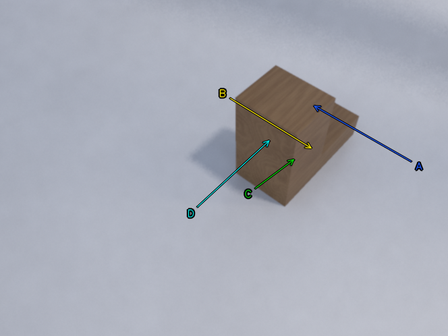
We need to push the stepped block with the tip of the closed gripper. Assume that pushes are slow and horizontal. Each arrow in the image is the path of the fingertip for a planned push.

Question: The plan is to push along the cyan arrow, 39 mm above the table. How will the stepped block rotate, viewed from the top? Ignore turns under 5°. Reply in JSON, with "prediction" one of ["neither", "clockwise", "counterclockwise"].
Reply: {"prediction": "neither"}
